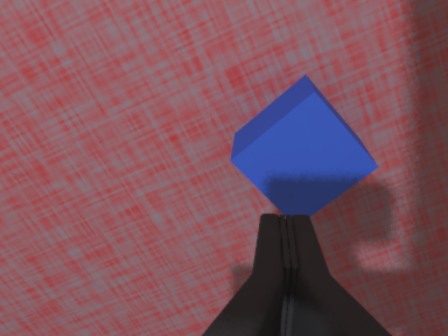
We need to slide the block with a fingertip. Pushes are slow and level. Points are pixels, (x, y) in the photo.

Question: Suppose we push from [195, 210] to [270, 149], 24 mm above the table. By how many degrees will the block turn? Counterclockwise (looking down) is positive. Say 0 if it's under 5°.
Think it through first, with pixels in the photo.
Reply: In the photo, it goes mostly right.
The center of mass is at [301, 149].
The push's line passes above the center of mass.
Pushing right, above the center of mass, turns it clockwise.
Answer: -26
